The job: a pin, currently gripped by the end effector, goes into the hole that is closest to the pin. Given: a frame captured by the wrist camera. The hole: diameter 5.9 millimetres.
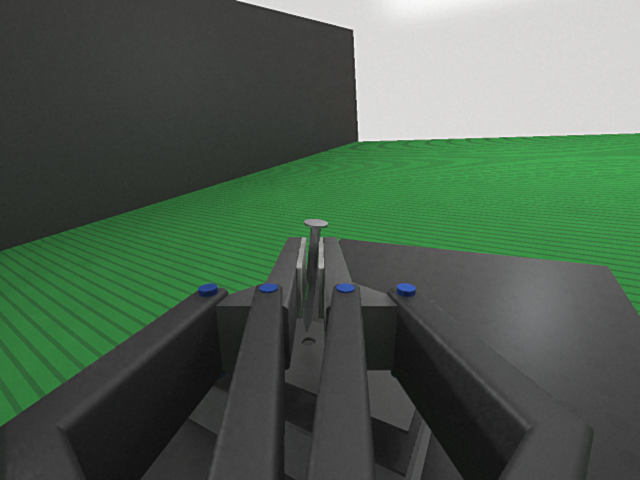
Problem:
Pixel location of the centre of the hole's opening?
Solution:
(308, 341)
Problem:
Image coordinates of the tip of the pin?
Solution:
(306, 331)
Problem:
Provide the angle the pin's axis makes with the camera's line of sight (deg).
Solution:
53.4 degrees
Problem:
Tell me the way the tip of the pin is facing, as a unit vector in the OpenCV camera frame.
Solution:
[-0.09, 0.94, 0.34]
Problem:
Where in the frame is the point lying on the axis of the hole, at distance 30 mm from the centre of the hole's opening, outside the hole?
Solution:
(304, 281)
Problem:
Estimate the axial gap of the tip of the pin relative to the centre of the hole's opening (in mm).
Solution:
5.1 mm
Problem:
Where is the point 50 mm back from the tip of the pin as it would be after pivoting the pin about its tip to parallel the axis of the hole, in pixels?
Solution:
(300, 224)
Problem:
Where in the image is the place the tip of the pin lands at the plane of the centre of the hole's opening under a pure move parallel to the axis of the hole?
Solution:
(307, 341)
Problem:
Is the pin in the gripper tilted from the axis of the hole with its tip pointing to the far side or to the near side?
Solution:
far side
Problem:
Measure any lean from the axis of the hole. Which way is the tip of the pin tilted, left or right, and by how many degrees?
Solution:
Left, 6.7 degrees
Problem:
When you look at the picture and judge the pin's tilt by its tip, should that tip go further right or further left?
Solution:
The tip should go further right.
